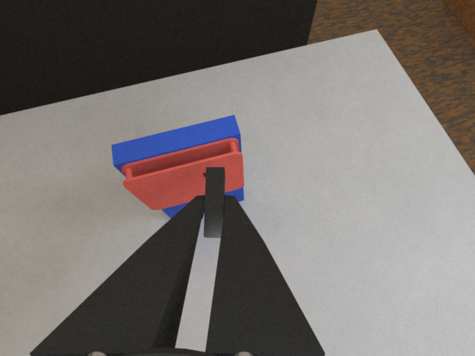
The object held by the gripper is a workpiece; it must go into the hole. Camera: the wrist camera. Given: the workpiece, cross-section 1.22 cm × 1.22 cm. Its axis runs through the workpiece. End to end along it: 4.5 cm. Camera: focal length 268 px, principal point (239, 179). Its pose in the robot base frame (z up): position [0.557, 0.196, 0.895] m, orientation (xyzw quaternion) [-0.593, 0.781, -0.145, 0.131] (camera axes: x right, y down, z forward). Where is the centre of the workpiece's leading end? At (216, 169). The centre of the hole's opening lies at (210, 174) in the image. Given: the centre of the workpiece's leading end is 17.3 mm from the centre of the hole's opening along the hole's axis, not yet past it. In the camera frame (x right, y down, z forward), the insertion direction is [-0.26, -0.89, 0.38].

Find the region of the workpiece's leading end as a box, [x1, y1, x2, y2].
[206, 167, 225, 172]

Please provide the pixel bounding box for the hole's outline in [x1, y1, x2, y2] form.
[202, 169, 219, 179]

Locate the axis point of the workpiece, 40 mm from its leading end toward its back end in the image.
(214, 229)

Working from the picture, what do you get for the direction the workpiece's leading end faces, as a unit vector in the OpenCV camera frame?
[0.00, -0.96, 0.27]

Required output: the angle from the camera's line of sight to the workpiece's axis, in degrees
72.6°

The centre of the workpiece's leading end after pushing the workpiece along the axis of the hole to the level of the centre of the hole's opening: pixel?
(210, 148)

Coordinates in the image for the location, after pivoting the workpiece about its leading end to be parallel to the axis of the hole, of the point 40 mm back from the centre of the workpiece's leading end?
(230, 225)

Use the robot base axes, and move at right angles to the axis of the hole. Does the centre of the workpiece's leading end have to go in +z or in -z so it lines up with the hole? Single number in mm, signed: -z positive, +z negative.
42.6

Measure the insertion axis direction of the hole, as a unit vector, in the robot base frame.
[1.00, 0.00, 0.00]

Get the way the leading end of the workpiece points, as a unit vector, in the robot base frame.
[0.96, -0.26, 0.12]

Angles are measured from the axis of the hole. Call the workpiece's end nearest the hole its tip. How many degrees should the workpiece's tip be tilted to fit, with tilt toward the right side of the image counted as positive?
-15.1°

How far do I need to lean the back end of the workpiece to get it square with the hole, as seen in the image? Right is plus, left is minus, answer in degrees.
15.1°

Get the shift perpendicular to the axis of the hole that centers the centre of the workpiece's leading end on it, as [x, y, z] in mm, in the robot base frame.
[0.0, 5.4, -42.6]

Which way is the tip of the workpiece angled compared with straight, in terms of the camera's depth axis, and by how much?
Toward the camera, 7.5°

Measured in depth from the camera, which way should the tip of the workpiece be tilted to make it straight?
Away from the camera

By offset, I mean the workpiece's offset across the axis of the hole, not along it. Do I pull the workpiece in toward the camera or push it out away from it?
Push it out away from the camera, 42.7 mm.

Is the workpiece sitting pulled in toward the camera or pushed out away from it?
Pulled in toward the camera, 42.7 mm.

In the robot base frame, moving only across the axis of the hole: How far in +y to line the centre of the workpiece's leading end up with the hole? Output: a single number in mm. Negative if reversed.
5.4

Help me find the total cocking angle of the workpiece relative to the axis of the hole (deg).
16.9°
